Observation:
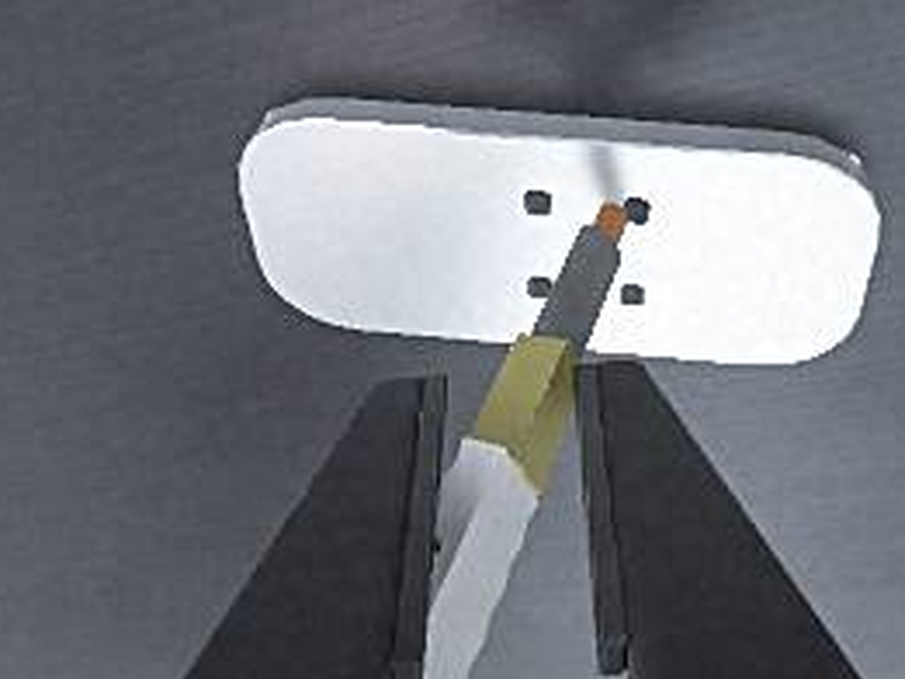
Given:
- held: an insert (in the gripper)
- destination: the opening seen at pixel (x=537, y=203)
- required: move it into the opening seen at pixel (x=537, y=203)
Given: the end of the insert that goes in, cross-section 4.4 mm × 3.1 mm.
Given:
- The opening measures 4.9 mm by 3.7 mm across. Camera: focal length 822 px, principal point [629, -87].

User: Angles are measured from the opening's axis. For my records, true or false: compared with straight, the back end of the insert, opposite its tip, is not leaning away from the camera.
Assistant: False

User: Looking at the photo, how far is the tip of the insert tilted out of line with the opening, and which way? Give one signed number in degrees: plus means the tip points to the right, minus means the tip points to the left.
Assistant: 15°

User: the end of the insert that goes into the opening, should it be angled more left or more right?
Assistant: left

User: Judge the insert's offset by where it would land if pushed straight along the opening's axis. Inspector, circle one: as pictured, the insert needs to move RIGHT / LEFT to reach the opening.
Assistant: Left

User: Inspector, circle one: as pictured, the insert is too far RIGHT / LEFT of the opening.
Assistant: Right

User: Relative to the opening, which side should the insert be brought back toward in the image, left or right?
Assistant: Left
